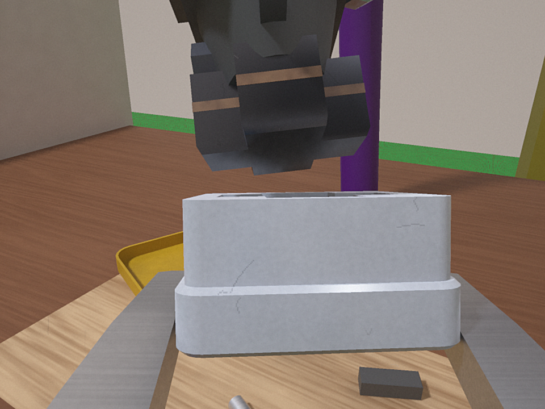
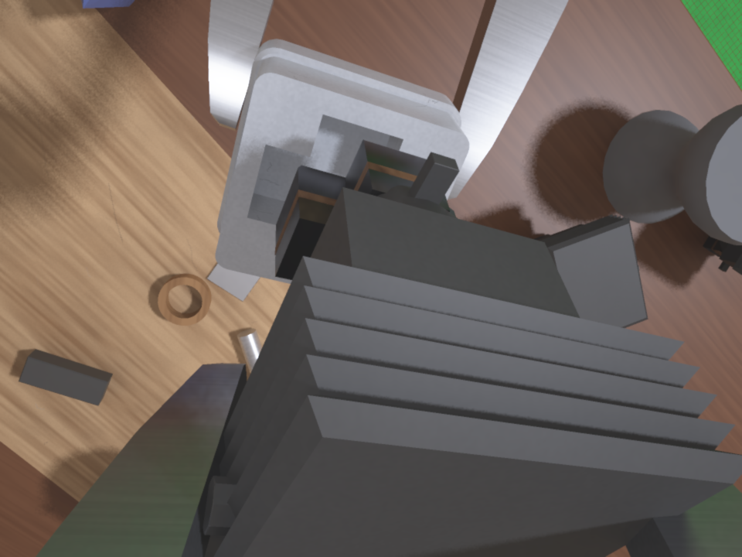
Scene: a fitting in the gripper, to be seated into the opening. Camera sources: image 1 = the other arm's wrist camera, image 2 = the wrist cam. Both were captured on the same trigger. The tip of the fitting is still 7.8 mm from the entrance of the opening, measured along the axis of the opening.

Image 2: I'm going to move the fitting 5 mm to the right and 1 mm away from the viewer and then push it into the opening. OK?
No. That move goes the wrong way. Swing the fitting's rear end 13° toward the viewer, pivoting on its tip. Roll it 3° anticlockwise, as seen from its rear end. Move the fitting 5 mm to the left and 1 mm away from the viewer. Then push it straight in.

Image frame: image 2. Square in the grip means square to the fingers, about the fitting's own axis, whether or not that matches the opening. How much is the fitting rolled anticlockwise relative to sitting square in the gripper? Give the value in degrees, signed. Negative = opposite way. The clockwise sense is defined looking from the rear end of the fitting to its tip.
-21

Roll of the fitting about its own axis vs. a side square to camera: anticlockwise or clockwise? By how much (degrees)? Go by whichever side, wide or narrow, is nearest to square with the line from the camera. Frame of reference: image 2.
Clockwise, 29°
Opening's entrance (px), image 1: [303, 194]
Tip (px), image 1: [283, 155]
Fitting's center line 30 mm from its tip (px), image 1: [266, 14]
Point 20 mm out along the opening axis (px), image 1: [302, 95]
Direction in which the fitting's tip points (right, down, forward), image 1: [0.12, 0.98, -0.15]
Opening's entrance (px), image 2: [337, 204]
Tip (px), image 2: [364, 212]
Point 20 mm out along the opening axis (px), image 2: [342, 253]
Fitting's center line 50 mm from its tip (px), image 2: [401, 451]
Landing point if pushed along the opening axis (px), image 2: [362, 195]
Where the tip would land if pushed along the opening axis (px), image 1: [284, 195]

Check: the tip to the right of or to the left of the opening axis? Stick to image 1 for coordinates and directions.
Left
